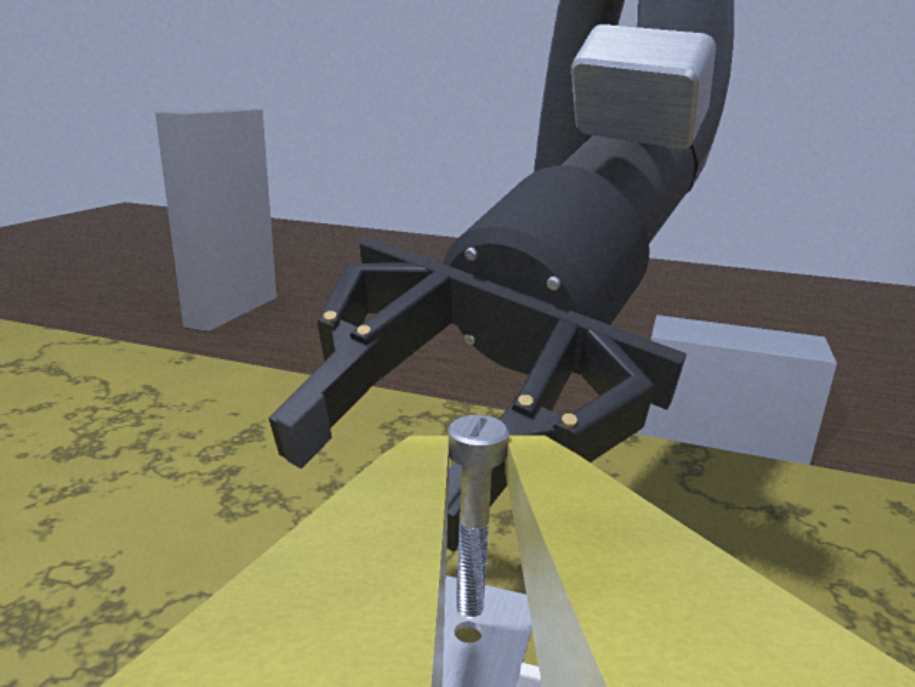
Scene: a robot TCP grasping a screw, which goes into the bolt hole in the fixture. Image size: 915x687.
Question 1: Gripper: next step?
It's lined up and straight, so guide it straight in.
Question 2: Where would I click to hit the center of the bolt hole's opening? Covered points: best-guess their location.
(468, 632)
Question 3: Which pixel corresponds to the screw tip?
(469, 608)
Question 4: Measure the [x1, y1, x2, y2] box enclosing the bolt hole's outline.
[454, 621, 482, 643]
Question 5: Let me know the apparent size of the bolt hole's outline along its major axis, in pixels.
29 px
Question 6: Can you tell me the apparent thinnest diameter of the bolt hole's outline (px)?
21 px
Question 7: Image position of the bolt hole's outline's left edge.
(454, 631)
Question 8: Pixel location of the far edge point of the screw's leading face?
(470, 599)
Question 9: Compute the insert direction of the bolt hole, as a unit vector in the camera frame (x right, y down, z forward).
[-0.03, 0.92, 0.39]
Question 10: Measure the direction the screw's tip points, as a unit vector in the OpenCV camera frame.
[-0.03, 0.92, 0.38]
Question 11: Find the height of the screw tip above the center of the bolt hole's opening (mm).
6.4 mm
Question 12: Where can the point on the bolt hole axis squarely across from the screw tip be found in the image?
(469, 608)
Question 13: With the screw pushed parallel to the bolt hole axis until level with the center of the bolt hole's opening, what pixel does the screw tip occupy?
(468, 632)
